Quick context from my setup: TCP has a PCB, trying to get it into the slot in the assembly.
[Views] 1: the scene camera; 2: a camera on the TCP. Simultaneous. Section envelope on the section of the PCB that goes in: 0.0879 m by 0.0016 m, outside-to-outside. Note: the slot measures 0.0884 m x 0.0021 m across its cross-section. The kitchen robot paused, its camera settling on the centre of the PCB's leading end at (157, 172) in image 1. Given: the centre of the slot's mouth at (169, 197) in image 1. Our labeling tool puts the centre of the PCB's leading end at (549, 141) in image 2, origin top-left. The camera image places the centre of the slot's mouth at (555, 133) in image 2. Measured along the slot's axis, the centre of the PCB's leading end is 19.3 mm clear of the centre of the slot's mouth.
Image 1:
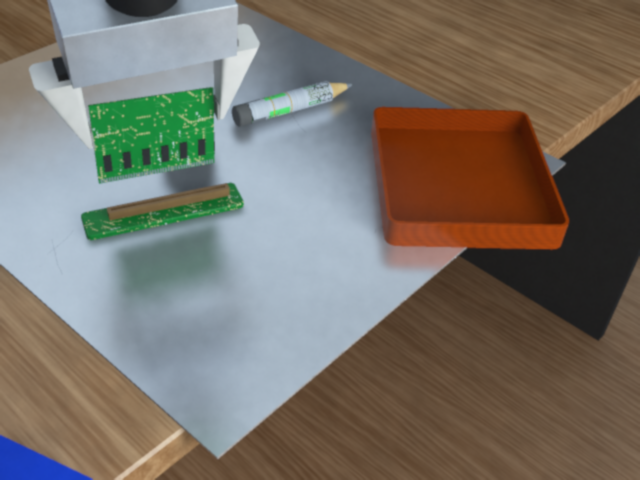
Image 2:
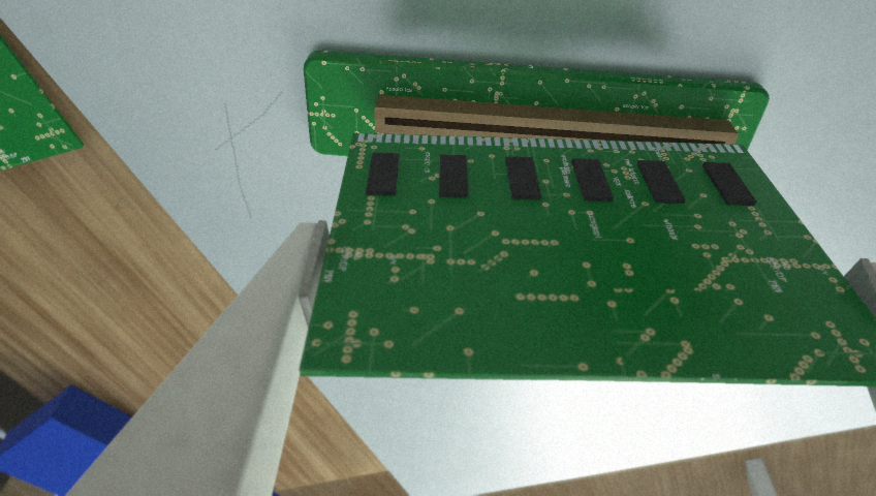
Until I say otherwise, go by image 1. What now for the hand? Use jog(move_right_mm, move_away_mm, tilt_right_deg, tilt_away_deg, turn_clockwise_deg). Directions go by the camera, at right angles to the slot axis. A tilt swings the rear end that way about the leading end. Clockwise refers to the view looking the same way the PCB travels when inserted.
jog(6.4, -7.1, -2, 0, 2)
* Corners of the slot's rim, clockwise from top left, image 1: (112, 208), (222, 185), (223, 187), (113, 210)
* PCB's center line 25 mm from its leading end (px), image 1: (155, 145)
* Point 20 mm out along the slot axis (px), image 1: (167, 176)
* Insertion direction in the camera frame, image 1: [-0.05, 0.73, 0.68]
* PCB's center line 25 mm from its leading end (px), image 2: (567, 206)
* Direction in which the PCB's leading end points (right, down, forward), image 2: [-0.01, -0.64, 0.77]
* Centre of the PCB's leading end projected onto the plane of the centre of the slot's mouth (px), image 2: (541, 102)
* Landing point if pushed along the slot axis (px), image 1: (160, 192)
